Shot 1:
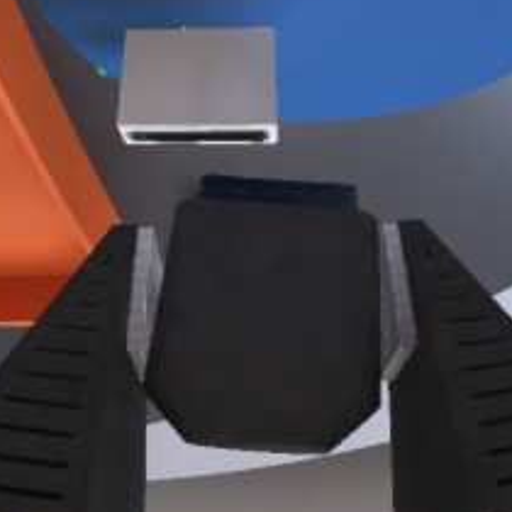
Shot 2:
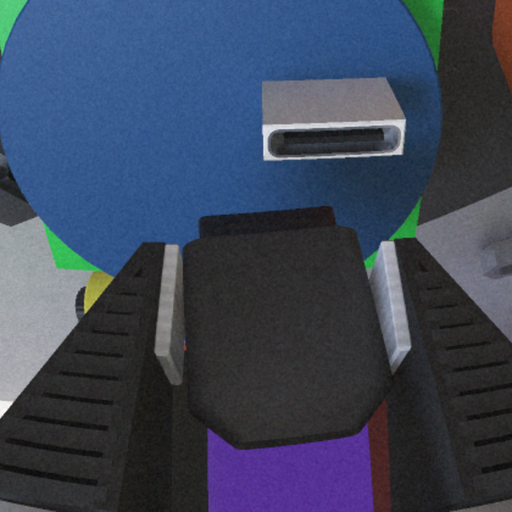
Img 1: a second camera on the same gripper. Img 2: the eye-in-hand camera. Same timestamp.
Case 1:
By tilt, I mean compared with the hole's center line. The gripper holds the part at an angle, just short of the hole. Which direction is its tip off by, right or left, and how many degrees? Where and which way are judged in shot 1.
Right, 6 degrees

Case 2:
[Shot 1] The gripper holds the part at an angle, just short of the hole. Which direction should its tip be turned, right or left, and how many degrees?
Left, 6 degrees

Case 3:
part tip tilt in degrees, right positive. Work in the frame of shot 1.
6

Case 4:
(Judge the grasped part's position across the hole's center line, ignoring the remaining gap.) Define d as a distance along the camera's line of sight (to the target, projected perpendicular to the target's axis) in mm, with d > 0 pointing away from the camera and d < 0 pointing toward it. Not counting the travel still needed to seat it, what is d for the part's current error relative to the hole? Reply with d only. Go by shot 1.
-8.8

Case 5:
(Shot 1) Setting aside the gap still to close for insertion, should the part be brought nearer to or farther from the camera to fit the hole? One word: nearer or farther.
farther

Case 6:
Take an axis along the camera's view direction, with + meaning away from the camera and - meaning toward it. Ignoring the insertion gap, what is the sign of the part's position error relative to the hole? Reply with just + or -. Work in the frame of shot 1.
-

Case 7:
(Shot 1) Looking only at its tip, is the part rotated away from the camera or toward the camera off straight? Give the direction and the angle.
Away from the camera, 17°

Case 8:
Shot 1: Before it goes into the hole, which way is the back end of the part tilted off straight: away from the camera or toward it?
The back end is tilted 17° toward the camera.

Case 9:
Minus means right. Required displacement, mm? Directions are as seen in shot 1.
13.3 mm
